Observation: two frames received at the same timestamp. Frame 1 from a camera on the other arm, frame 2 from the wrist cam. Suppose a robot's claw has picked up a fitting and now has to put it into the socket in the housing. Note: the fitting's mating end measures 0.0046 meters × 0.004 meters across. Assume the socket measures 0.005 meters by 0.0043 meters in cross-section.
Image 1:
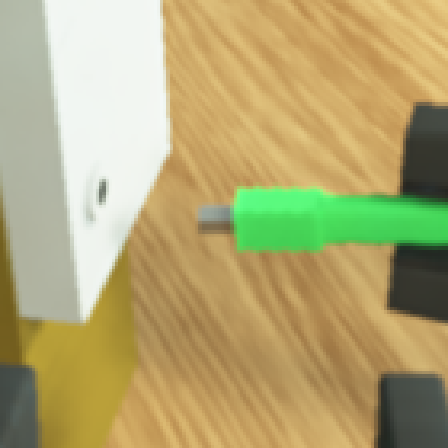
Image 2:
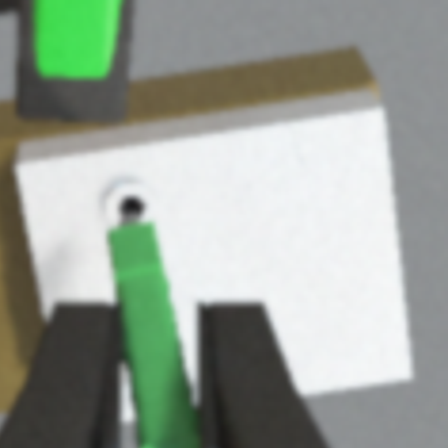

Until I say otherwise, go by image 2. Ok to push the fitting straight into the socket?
Not yet. Swing the fitting's back end 4° to the left and 4° toward the viewer, pivoting on its tip. Move the fitting 4.5 mm away from the viewer. Then guide it straight in.
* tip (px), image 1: (200,219)
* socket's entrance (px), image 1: (102,192)
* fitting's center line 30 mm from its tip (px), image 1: (403,219)
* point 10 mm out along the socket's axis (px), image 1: (165,198)
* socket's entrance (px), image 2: (132,207)
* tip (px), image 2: (130,225)
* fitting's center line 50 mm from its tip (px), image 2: (167,428)
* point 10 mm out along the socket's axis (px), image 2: (132,233)
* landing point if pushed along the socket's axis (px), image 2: (128,183)
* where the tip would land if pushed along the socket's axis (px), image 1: (93,208)
